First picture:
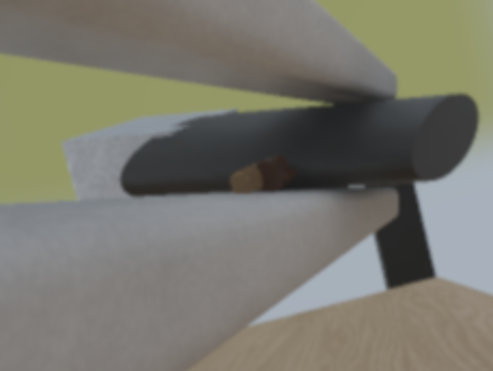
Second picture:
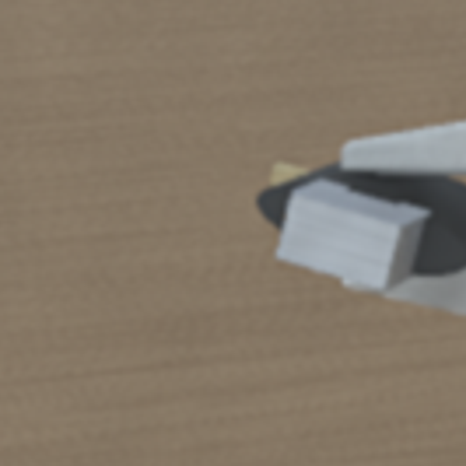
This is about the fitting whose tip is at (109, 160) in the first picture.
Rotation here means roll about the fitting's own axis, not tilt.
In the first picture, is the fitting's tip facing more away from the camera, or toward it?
Away
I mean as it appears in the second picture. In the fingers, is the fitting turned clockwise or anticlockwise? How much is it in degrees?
Clockwise, 15 deg
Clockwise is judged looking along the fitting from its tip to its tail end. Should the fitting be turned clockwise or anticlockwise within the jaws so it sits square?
Anticlockwise
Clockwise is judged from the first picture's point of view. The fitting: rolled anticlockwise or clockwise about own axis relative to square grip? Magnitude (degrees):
Anticlockwise, 15 deg
